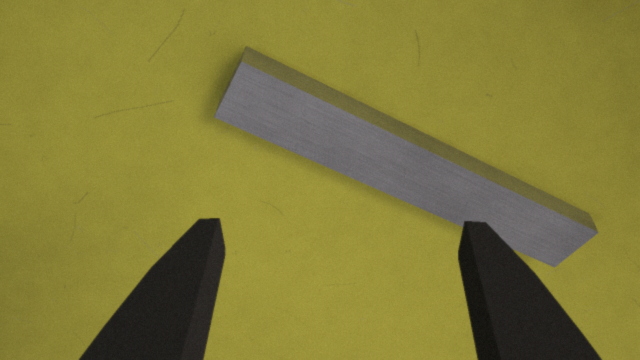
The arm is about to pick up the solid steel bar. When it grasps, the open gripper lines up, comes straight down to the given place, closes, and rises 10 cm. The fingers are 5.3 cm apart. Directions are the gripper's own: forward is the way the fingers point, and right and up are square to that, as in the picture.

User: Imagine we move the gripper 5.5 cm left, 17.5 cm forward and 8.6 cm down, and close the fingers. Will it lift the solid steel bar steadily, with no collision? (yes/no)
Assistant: no

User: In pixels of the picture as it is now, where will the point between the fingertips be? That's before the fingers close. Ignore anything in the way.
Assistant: [245, 117]

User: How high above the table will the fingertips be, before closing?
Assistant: 1.0 cm
